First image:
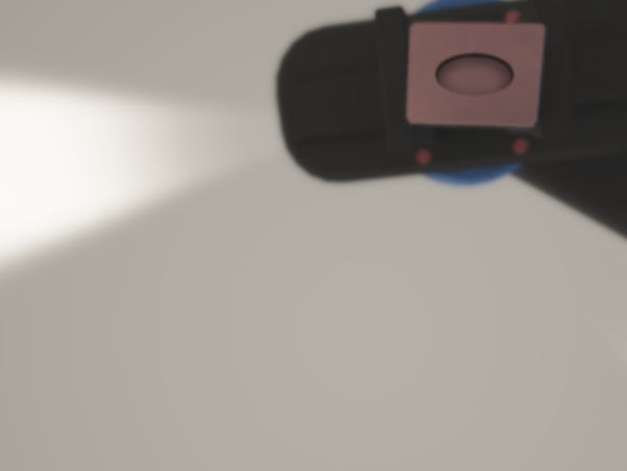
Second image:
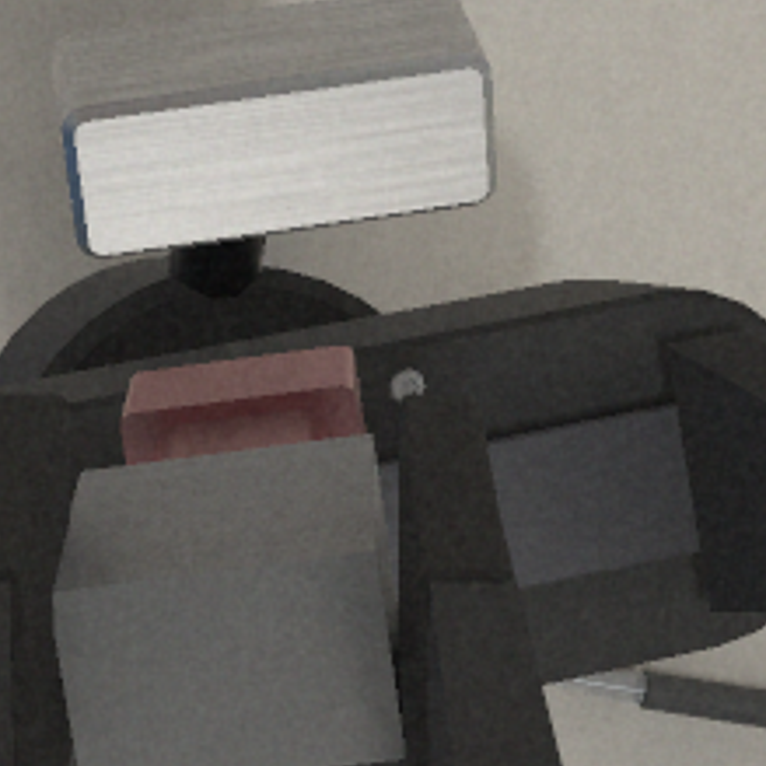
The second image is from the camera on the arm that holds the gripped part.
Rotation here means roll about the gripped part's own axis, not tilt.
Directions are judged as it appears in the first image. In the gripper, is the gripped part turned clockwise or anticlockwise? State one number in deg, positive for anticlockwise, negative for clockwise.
-8.2
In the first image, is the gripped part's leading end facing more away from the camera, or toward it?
toward
